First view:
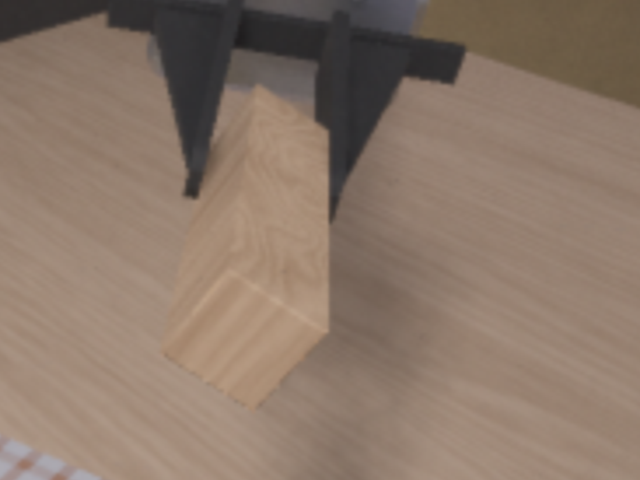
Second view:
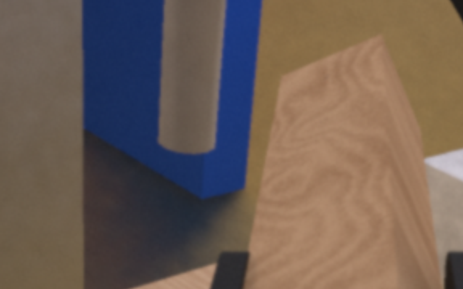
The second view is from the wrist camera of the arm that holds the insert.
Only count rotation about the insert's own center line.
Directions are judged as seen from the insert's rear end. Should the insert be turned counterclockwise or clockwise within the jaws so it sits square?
Clockwise
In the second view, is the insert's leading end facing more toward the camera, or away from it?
Away
